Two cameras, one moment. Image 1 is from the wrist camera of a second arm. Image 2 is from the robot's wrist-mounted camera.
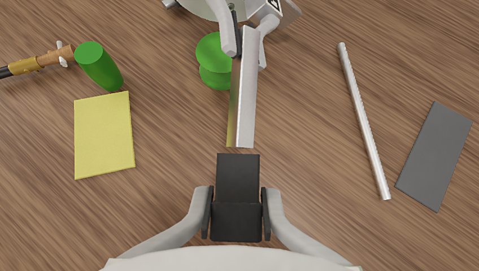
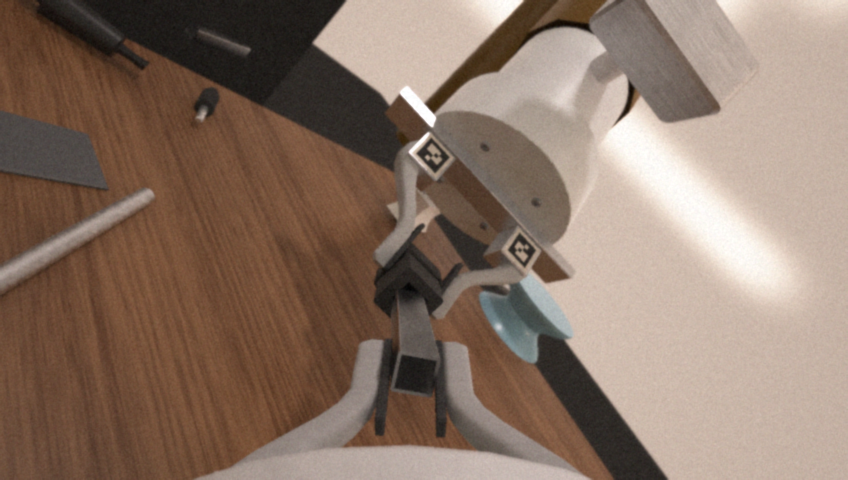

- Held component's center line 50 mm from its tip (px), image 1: (246, 47)

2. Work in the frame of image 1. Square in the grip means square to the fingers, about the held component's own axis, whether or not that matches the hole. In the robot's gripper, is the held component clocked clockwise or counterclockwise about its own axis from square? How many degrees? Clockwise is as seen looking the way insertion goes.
Clockwise, 10°
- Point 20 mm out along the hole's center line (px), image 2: (408, 322)
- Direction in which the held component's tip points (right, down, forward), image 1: [-0.06, 0.99, -0.09]
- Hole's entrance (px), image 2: (408, 301)
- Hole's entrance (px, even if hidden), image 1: (238, 155)

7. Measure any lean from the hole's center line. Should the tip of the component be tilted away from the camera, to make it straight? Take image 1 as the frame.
No

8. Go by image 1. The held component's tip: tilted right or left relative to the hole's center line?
Left

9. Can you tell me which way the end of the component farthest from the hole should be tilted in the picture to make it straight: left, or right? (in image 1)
Left
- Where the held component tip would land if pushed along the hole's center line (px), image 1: (239, 155)
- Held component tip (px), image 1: (239, 147)
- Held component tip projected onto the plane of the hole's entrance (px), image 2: (407, 300)

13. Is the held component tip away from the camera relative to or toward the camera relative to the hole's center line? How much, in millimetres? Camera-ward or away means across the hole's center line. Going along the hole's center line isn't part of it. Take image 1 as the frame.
0 mm

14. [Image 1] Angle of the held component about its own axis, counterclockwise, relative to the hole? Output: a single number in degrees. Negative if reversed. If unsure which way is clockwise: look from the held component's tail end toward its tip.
+33

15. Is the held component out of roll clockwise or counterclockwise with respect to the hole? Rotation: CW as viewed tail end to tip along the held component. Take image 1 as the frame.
Counterclockwise
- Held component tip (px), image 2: (407, 304)
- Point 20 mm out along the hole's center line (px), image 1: (239, 114)
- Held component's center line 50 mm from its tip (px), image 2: (413, 360)

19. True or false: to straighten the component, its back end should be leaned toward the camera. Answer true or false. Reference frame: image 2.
false

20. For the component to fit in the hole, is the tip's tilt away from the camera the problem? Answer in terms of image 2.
Yes
